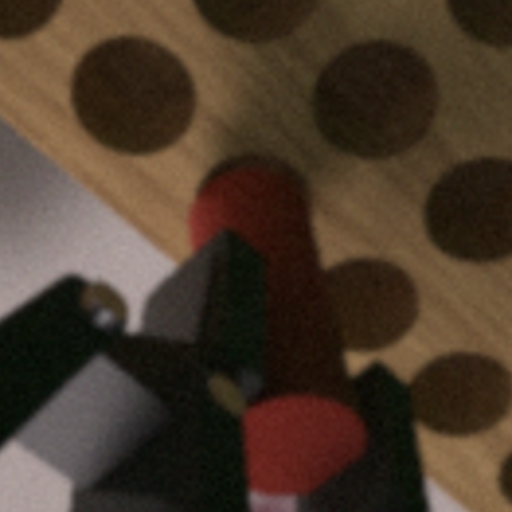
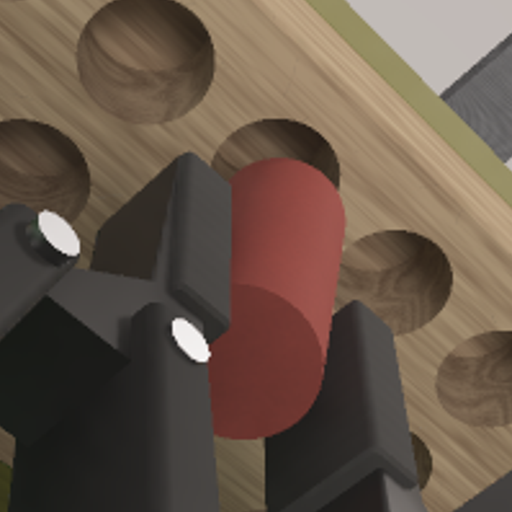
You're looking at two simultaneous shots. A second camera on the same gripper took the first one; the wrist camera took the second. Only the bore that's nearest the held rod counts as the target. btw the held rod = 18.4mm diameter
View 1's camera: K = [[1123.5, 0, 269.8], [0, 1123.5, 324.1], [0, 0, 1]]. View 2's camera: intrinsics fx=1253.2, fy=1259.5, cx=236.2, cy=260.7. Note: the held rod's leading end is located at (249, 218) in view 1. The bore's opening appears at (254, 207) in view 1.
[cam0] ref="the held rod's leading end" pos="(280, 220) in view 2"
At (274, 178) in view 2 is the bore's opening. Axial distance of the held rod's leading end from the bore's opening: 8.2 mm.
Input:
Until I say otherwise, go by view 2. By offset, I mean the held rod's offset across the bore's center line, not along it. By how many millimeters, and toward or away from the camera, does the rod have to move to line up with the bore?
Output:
2.5 mm toward the camera.

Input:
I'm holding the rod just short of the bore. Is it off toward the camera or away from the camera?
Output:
It's off away from the camera.

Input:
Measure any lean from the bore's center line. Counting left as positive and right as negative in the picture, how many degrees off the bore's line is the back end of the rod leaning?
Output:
8°

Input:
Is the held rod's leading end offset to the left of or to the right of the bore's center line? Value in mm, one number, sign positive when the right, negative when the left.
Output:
0.2

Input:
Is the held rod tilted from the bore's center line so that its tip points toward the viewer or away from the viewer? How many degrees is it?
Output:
10° away

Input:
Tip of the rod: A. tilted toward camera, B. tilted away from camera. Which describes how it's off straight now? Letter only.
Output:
B
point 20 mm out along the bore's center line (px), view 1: (248, 272)
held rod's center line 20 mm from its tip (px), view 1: (265, 306)
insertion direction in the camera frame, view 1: [0.03, -0.55, 0.83]
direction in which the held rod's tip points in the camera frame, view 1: [-0.12, -0.68, 0.72]
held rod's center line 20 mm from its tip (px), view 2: (264, 273)
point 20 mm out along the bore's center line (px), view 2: (281, 248)
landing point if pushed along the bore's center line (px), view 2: (277, 193)
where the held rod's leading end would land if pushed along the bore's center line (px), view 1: (251, 194)
